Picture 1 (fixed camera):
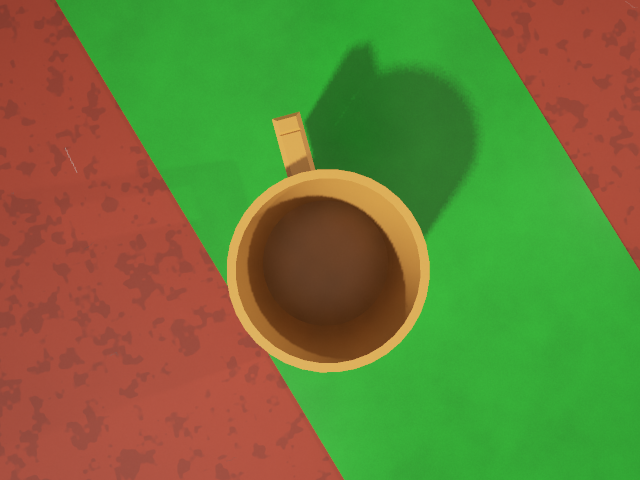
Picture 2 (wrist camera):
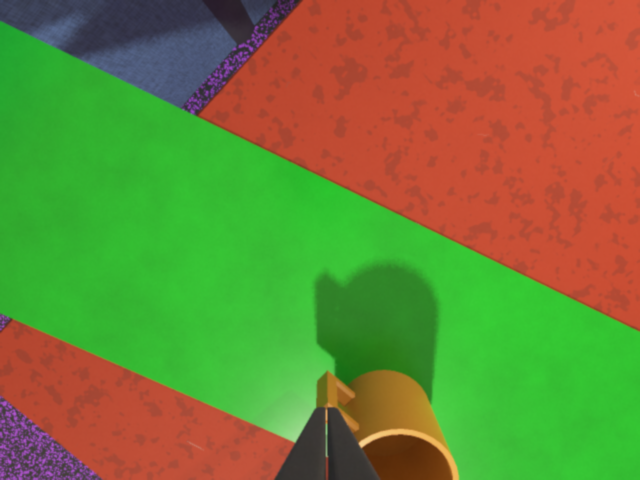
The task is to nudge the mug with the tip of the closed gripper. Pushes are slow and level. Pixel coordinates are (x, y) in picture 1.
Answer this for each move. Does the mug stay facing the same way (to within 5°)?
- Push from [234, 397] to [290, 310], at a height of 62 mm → Yes
